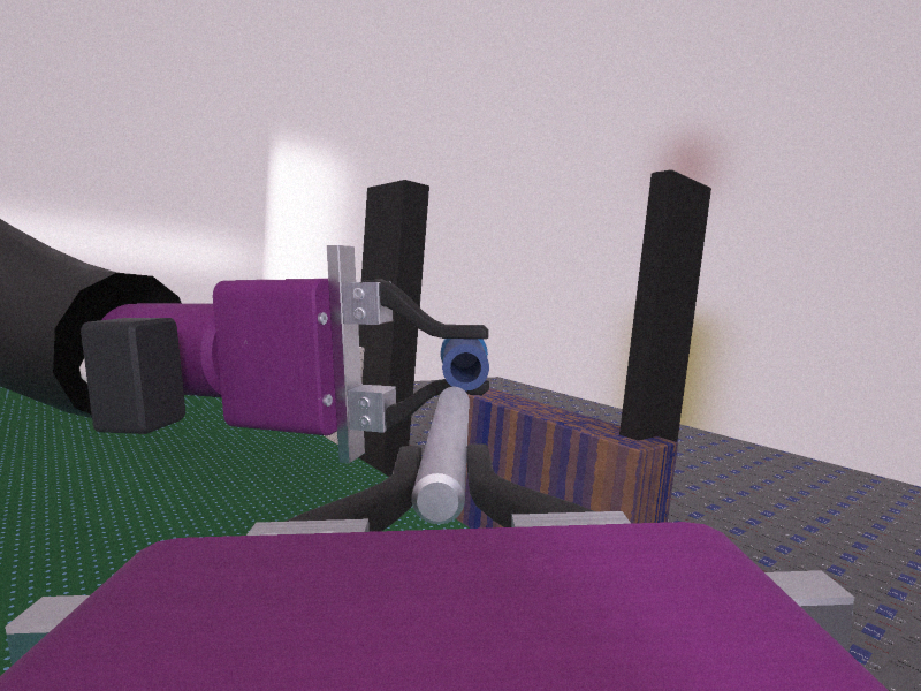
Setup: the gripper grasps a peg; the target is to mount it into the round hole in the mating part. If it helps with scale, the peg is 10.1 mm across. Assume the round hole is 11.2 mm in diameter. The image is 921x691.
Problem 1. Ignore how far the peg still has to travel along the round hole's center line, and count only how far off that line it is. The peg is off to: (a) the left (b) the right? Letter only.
a

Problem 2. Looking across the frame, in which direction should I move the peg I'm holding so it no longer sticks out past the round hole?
To the right.

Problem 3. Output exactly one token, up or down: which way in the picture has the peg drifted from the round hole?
down

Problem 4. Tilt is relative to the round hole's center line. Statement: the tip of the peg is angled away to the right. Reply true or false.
true

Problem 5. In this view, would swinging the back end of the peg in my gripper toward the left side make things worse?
Yes
